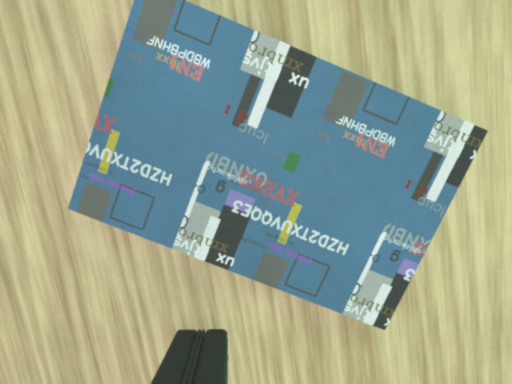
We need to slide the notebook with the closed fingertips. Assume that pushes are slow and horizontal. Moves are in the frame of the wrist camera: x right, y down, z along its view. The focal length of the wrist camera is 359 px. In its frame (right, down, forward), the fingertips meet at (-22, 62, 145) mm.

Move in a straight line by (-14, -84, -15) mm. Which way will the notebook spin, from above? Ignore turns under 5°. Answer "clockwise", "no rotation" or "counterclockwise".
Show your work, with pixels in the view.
The push goes from (202, 345) to (156, 131).
In the view, it goes mostly up.
The center of mass is at (272, 168).
The push's line passes left of the center of mass.
Pushing up, left of the center of mass, turns it clockwise.
Answer: clockwise
